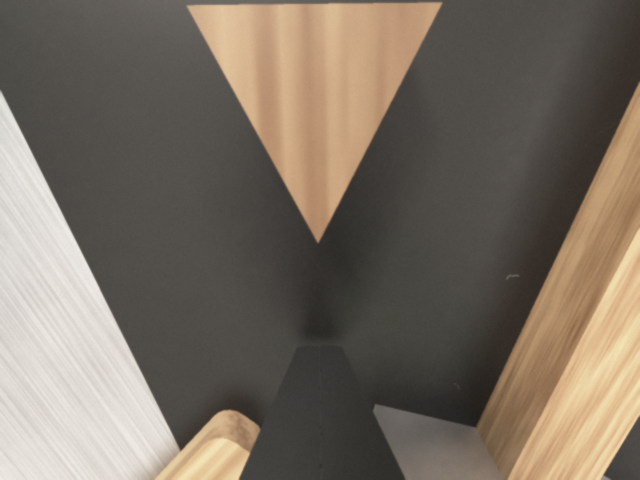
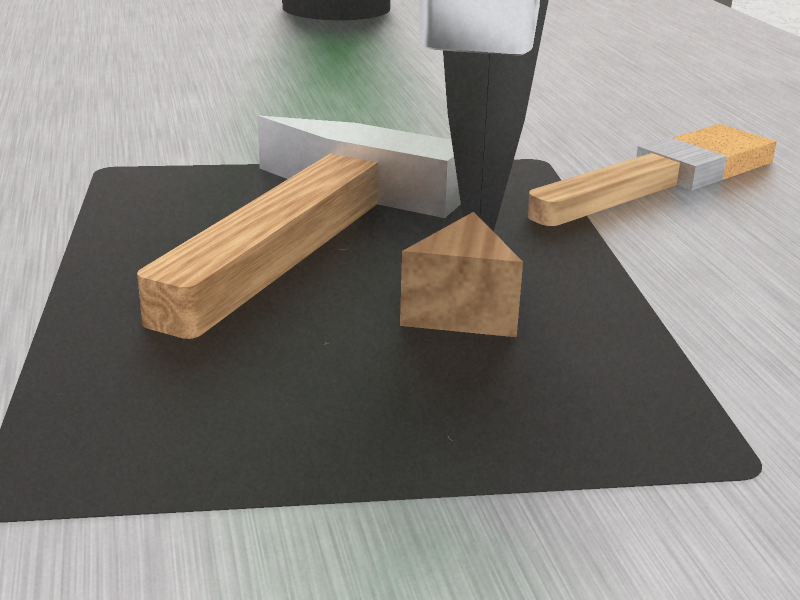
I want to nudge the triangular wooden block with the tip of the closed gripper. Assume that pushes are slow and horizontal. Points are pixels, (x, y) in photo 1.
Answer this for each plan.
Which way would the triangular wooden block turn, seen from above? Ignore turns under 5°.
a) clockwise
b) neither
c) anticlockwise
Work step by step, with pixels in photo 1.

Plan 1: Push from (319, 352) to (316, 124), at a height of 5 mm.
Center of mass: (316, 98)
The line of the push goes through the center of mass.
That leaves almost no lever to turn it.
Answer: b
